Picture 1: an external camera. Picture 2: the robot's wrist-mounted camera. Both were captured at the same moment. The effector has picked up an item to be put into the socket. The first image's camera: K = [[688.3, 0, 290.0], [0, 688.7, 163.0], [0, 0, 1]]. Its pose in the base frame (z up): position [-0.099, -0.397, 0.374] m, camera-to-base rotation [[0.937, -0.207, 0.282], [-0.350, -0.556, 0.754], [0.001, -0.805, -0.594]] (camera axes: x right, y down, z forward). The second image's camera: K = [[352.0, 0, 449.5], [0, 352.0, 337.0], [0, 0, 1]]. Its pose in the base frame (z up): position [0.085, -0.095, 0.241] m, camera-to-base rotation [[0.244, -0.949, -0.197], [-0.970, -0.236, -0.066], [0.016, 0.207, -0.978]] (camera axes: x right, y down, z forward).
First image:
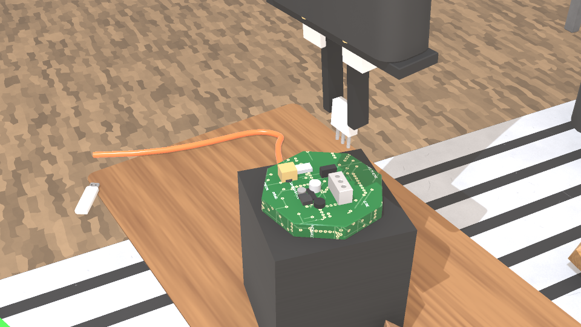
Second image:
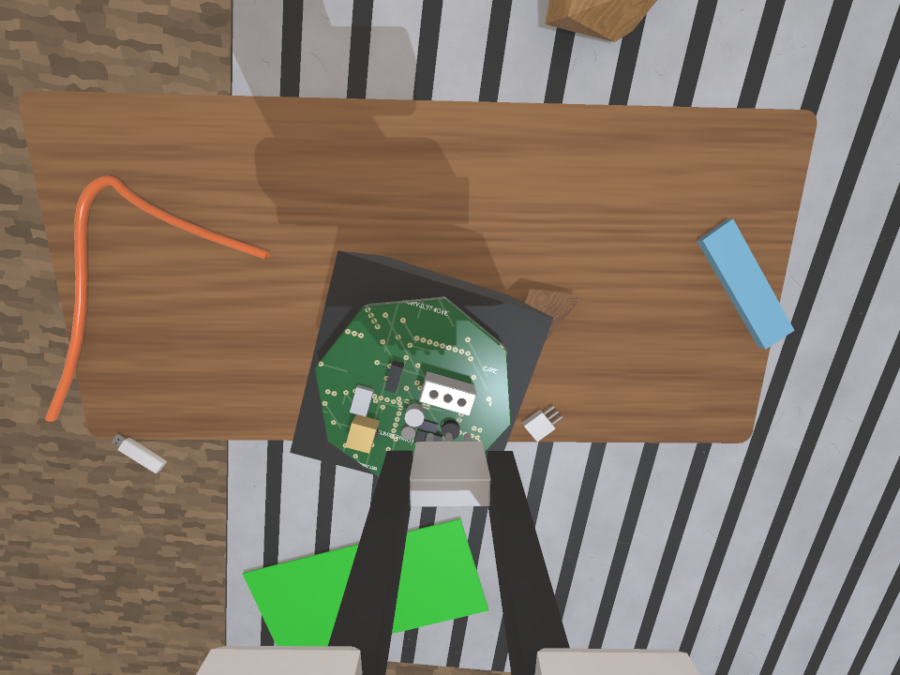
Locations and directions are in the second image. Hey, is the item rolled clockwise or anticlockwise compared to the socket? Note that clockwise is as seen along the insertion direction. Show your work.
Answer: Across its tip, its midline runs from (426, 436) to (470, 436)
Matched to the socket, that would run from (427, 430) to (469, 442)
So it's rolled about 17° anticlockwise
Final answer: Anticlockwise
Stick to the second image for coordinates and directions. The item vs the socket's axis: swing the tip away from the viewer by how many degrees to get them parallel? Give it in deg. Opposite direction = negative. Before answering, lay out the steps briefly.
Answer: If it were straight, the item would be seen about 28° from end-on
It's seen about 26° from end-on
Its tail end leans 28 - 26 = 2° toward the viewer, so its tip points away from the viewer
Final answer: -2
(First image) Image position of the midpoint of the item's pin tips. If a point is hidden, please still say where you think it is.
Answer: (342, 143)
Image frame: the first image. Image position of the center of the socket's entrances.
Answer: (340, 181)
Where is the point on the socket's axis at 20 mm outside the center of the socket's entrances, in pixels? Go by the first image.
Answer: (342, 153)
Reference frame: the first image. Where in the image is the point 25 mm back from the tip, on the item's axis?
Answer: (345, 104)
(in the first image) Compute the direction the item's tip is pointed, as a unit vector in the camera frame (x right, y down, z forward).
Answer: [-0.03, 0.82, 0.58]
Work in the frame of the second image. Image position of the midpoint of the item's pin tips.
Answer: (448, 436)
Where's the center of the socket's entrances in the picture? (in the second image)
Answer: (447, 398)
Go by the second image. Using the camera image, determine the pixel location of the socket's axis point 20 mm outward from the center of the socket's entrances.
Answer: (448, 424)
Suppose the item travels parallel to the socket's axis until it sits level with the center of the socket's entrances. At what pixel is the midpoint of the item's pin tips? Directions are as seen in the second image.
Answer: (447, 398)
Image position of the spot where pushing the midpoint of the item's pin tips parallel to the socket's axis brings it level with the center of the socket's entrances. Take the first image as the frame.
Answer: (340, 181)
